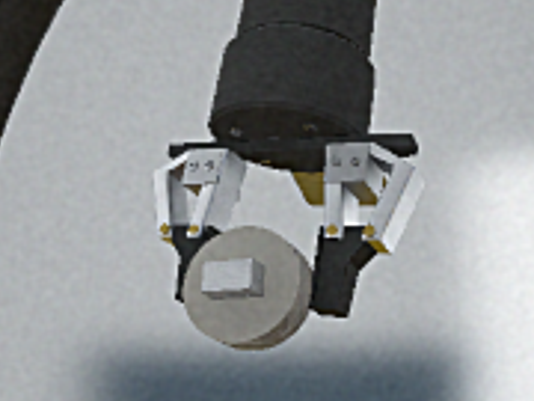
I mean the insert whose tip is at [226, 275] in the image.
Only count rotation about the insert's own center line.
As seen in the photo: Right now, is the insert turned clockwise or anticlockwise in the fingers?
anticlockwise
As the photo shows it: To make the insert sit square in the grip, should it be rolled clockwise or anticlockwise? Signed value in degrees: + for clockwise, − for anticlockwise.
6
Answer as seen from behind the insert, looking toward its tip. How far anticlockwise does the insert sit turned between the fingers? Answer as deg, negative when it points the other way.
-6
